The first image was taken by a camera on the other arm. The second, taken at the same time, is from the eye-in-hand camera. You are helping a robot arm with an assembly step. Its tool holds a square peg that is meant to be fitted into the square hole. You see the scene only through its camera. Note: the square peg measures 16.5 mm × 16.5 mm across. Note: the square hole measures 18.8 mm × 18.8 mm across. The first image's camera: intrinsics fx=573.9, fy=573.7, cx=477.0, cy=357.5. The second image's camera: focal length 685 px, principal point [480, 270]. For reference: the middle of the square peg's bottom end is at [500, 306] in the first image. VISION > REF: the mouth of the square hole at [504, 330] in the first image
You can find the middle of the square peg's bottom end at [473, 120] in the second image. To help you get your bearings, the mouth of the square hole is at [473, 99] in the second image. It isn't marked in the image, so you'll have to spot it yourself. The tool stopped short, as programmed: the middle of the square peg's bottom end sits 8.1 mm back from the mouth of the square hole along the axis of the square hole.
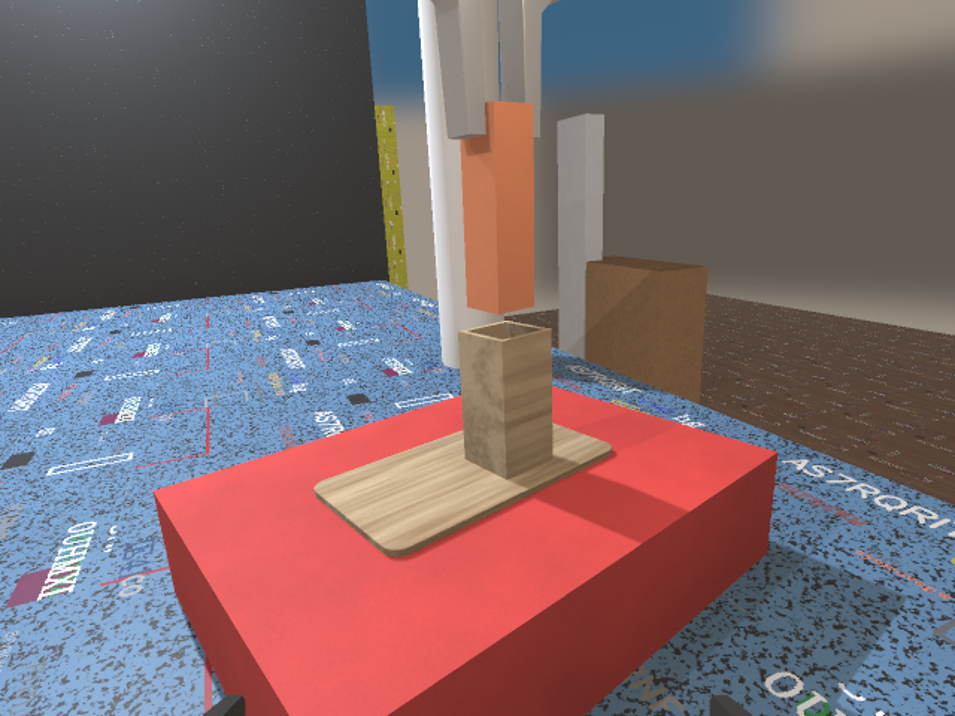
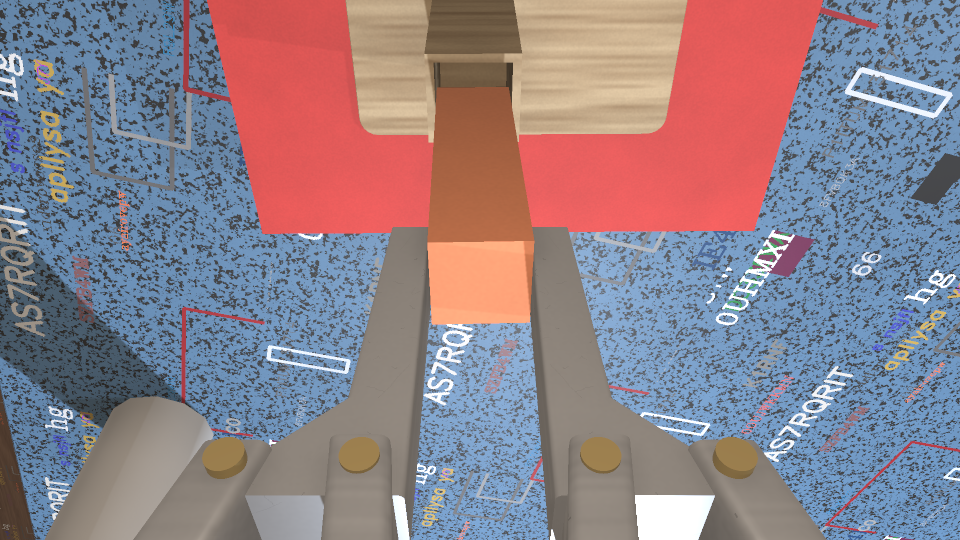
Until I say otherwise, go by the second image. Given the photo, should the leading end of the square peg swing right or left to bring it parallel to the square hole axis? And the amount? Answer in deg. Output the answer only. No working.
1° right
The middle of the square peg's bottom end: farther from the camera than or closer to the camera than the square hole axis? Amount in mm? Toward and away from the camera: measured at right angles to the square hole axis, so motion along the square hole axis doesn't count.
2 mm farther
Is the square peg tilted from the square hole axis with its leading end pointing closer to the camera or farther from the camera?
farther
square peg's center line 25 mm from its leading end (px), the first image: [498, 233]
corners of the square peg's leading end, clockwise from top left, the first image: [467, 307], [502, 299], [534, 306], [498, 314]
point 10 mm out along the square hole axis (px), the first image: [503, 301]
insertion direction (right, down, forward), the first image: [0.05, 0.96, 0.27]
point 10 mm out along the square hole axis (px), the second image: [473, 117]
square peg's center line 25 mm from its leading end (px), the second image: [475, 170]
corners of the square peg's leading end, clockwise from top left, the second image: [436, 87], [508, 86], [507, 152], [439, 153]
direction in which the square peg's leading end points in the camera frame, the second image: [-0.03, -0.59, 0.81]
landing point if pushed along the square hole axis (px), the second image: [472, 106]
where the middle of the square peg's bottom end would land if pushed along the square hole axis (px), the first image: [501, 329]
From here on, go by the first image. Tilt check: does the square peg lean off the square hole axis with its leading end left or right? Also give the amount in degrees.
1° left
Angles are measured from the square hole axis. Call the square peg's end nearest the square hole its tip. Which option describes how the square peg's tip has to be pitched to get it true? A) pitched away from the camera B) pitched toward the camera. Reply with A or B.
B
